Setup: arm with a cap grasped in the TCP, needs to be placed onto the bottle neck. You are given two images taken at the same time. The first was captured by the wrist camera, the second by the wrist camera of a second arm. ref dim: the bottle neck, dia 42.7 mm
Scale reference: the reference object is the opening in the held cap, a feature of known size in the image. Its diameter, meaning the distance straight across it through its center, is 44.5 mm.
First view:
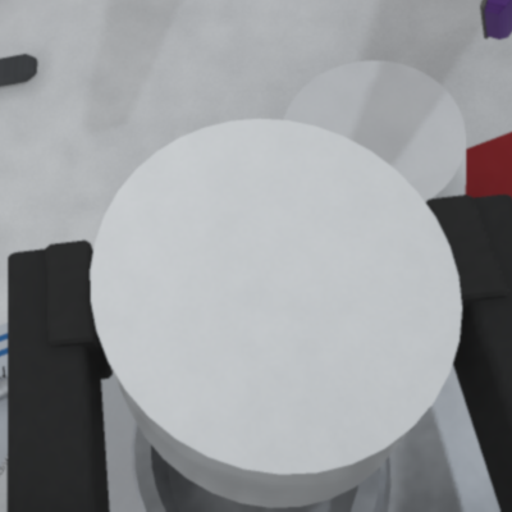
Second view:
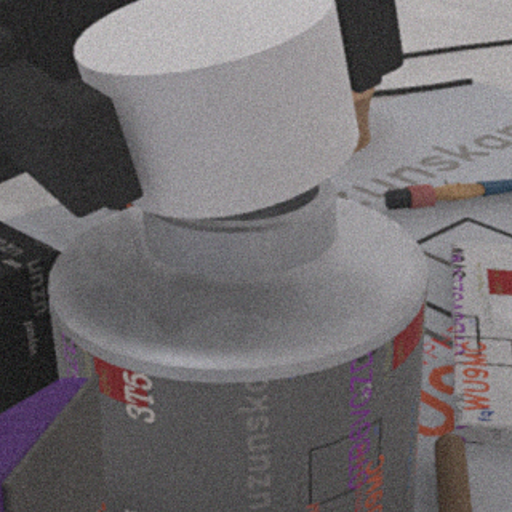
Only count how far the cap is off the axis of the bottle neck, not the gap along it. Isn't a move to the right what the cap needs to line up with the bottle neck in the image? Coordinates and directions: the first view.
No
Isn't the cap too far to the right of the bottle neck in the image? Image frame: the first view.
Yes
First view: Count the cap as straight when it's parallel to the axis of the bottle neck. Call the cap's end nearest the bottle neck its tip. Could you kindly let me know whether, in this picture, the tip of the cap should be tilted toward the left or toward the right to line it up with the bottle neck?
The tip should be tilted toward the right.
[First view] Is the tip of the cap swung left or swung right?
It's swung left.
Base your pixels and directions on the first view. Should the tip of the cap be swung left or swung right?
It should be swung right.
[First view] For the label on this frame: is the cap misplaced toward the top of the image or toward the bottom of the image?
Top
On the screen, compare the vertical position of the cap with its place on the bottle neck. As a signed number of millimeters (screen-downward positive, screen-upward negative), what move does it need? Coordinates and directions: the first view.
+13 mm
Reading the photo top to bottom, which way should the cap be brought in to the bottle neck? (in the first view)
Toward the bottom
